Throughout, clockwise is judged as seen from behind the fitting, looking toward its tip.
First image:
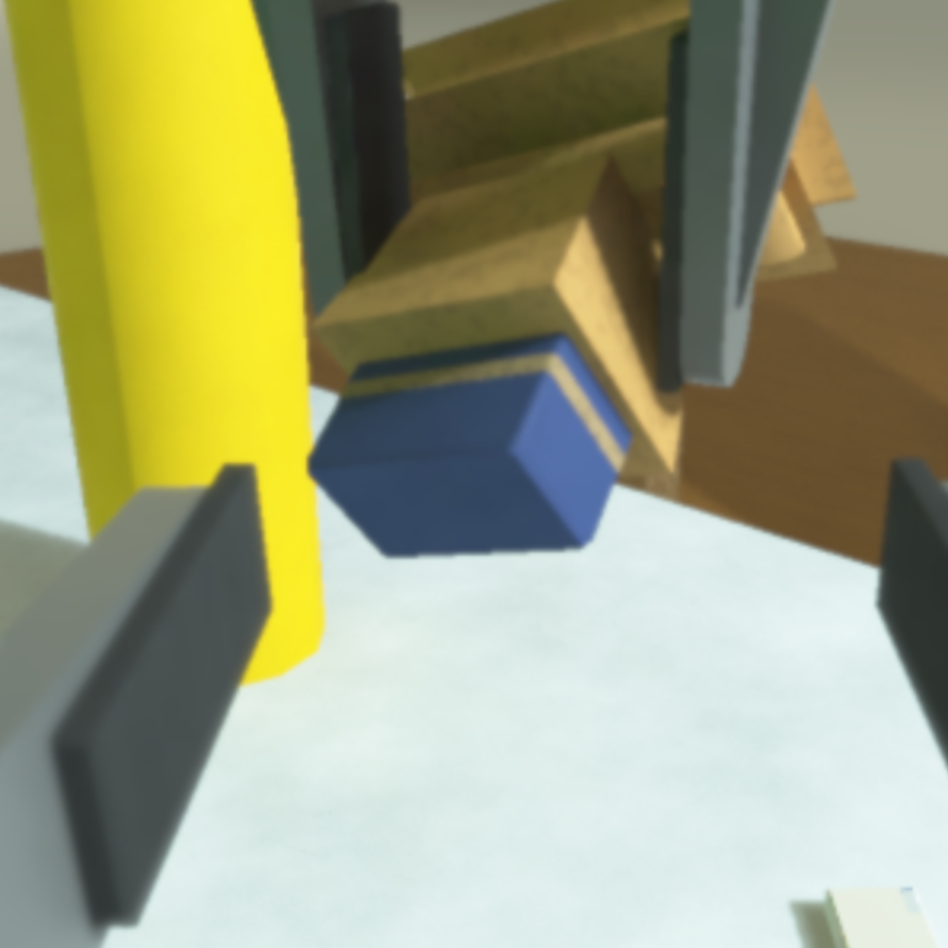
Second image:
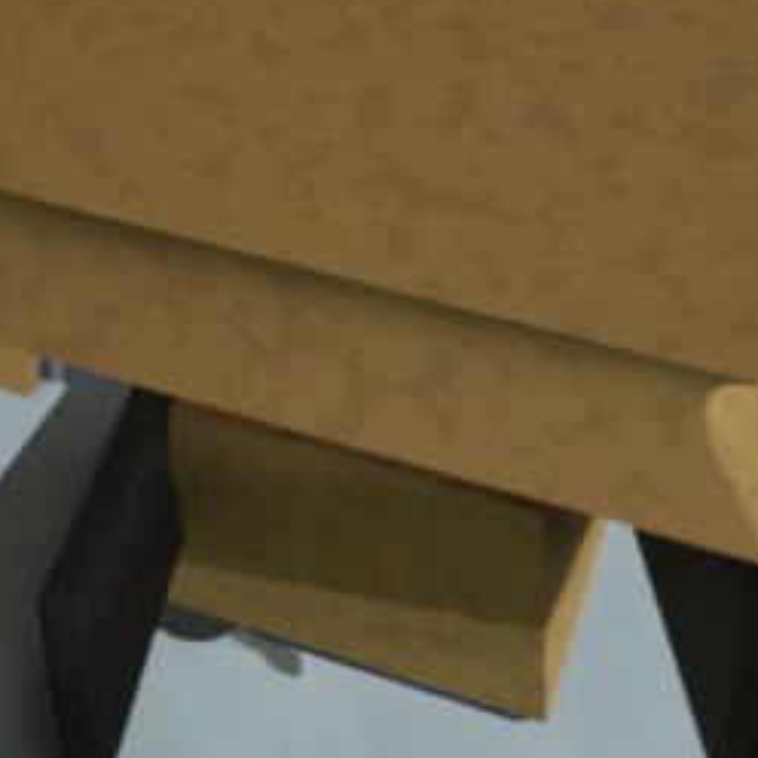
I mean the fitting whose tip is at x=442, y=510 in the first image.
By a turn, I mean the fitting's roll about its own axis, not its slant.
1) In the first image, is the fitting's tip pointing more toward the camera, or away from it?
Toward
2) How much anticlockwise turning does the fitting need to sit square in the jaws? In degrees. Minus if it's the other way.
20
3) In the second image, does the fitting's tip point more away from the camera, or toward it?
Away
